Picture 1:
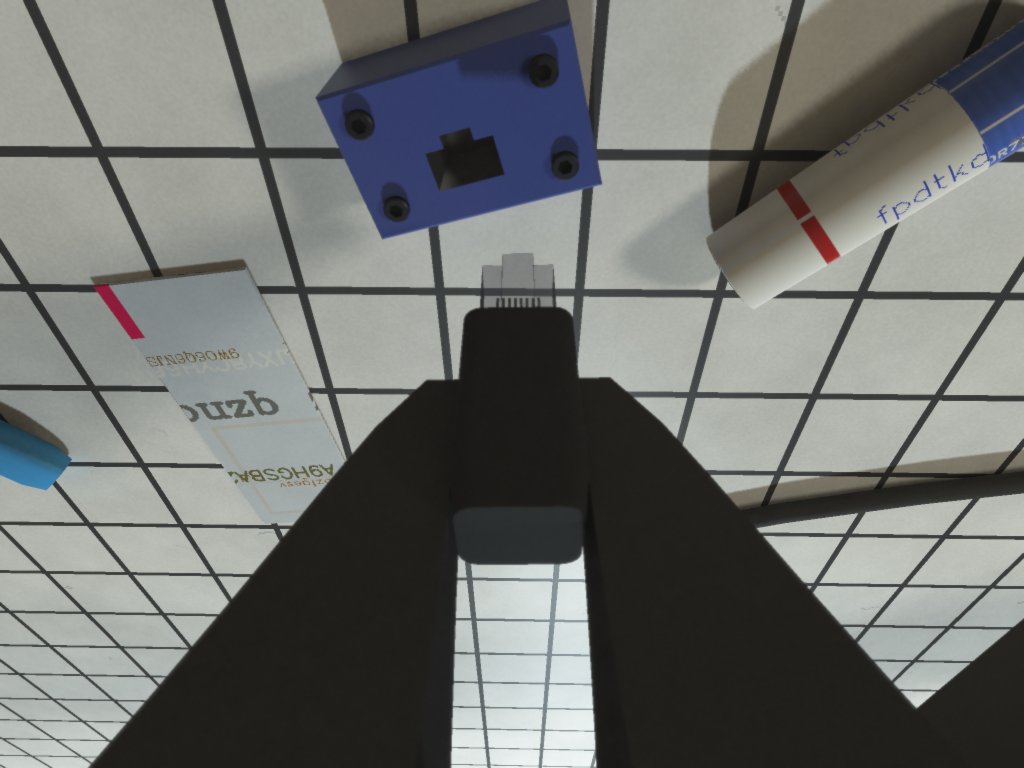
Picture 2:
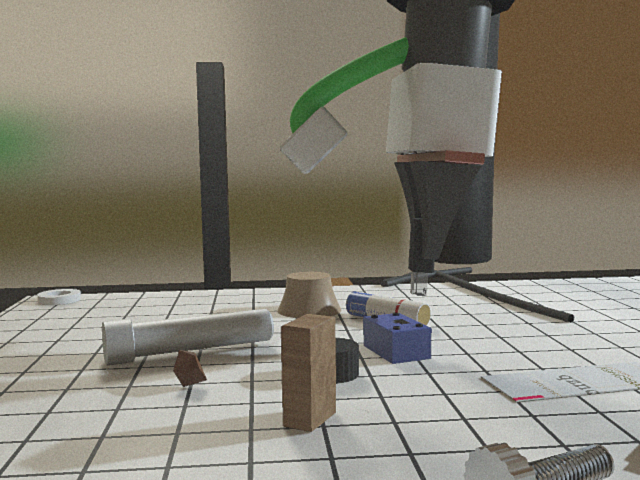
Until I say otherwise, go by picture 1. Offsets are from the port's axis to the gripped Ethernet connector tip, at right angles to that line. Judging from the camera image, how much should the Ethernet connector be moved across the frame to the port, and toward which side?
11 mm toward the left
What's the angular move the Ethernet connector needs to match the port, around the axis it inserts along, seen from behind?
15 degrees counterclockwise
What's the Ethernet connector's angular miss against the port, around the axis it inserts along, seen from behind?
15 degrees clockwise
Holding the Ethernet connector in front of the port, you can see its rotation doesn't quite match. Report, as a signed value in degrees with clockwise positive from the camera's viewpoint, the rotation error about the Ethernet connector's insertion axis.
+15 degrees
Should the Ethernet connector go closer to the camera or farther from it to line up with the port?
Closer
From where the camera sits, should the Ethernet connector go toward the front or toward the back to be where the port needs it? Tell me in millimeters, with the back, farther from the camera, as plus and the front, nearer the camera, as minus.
-12 mm
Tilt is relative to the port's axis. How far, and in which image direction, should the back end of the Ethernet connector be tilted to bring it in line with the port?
2° to the left
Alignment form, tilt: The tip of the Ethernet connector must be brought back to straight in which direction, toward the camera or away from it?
The tip must be brought back 3° away from the camera.
